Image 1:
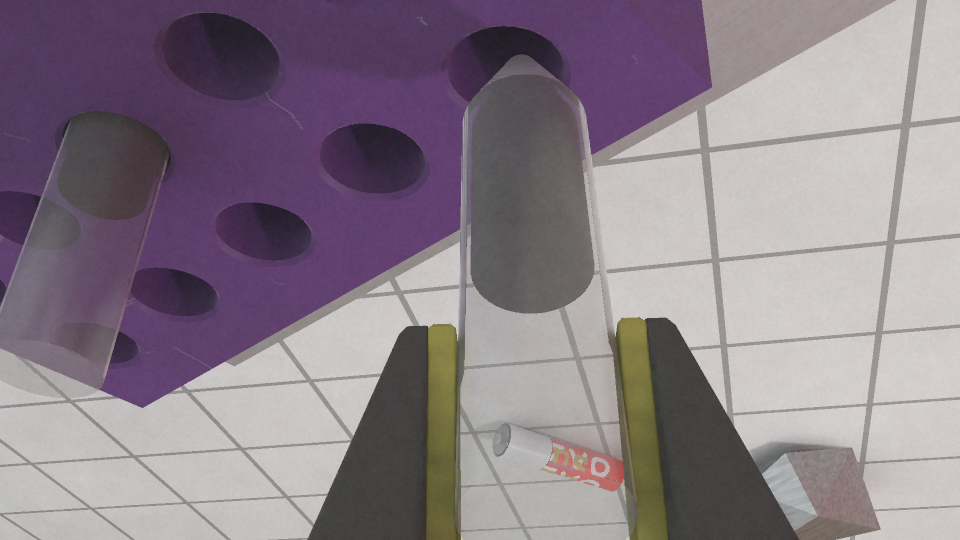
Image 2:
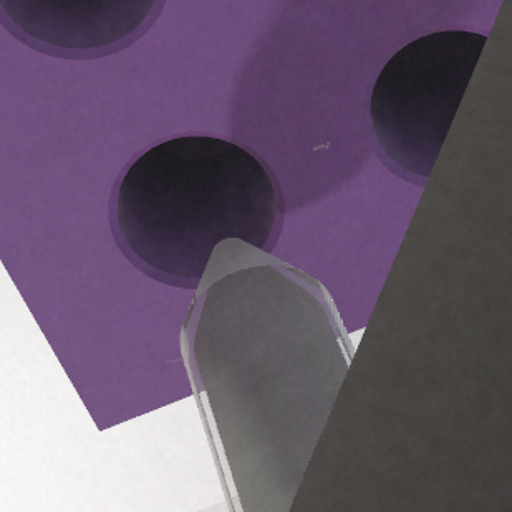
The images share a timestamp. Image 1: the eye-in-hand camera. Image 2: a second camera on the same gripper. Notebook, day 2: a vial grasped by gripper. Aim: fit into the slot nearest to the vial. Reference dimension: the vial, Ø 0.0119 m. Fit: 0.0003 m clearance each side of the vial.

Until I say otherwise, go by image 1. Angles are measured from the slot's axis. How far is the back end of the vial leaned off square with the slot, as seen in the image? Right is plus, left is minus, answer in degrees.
2°

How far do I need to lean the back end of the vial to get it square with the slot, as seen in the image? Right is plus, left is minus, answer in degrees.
-2°

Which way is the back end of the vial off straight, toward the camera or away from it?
Toward the camera, by 11°.

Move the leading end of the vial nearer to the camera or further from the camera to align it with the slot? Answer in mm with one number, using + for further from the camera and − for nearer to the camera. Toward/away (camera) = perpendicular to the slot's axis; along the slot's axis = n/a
3

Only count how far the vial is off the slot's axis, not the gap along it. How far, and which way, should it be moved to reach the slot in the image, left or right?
2 mm left
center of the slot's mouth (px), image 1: [505, 75]
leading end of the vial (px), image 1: [521, 67]
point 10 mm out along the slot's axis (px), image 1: [502, 145]
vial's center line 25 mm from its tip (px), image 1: [529, 224]
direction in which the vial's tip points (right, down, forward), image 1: [0.00, -0.68, 0.73]
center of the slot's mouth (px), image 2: [196, 212]
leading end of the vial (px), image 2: [230, 253]
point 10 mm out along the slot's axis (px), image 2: [198, 271]
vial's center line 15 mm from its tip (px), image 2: [272, 366]
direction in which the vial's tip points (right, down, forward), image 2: [-0.26, -0.55, 0.80]
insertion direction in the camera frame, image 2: [-0.10, -0.46, 0.88]
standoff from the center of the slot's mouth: 2 mm
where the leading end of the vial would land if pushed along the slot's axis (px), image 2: [229, 241]
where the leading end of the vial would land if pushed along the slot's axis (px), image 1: [521, 52]

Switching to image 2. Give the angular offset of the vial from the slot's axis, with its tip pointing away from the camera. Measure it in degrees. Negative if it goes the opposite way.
-7

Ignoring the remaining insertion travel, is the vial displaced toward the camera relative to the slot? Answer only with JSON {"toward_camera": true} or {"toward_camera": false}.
{"toward_camera": false}

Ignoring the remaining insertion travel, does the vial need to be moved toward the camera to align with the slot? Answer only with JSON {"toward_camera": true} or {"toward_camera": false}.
{"toward_camera": true}
